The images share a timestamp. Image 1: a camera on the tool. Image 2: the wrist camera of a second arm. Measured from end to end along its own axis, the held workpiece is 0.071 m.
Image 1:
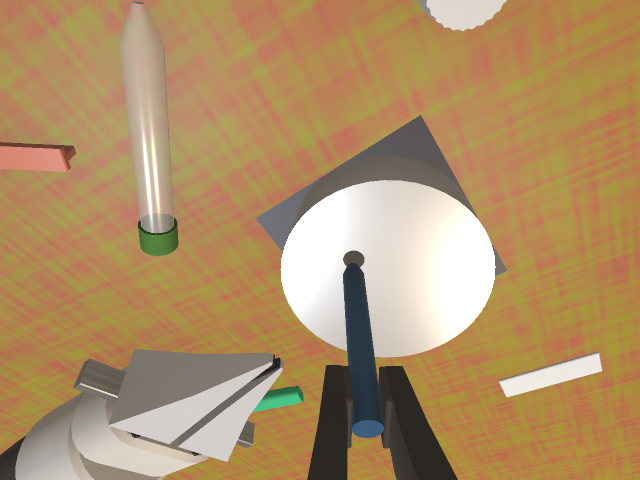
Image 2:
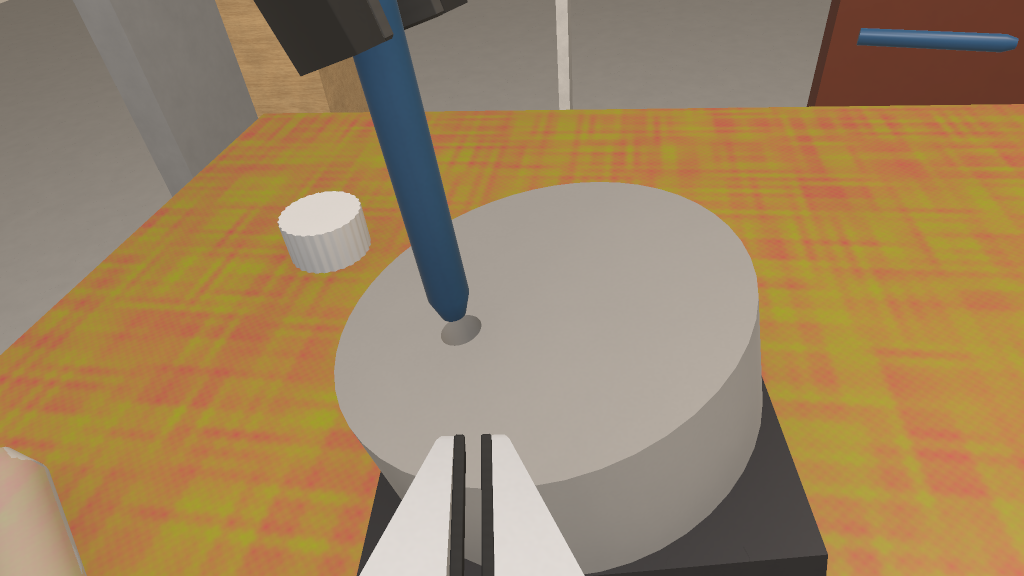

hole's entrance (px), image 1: (353, 259)
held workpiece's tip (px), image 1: (352, 267)
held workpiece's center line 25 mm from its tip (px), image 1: (356, 309)
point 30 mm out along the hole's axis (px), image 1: (352, 302)
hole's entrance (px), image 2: (461, 330)
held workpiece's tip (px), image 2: (453, 313)
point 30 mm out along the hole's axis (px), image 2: (409, 218)
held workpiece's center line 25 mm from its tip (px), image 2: (425, 213)
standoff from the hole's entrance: 5.6 mm
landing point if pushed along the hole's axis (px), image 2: (462, 331)
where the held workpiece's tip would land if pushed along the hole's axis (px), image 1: (353, 261)

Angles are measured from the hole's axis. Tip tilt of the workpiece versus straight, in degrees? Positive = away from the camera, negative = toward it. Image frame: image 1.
-5.4°

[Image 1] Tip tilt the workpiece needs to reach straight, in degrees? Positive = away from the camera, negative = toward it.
+5.4°

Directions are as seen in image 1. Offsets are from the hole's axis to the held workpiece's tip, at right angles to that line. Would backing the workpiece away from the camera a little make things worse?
Yes

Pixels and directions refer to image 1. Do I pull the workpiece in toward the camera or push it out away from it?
Pull it in toward the camera, 0.6 mm.

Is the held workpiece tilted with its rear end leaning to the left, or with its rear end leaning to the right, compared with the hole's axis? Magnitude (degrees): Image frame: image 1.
4.9° right

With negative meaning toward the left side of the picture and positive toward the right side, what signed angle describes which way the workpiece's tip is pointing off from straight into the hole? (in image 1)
-4.9°

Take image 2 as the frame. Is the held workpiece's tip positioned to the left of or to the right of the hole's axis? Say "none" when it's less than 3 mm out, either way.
none

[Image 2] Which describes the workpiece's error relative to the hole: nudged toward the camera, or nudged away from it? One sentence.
It's nudged toward the camera.

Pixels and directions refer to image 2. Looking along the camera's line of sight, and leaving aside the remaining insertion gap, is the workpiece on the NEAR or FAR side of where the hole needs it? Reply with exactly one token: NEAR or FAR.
NEAR
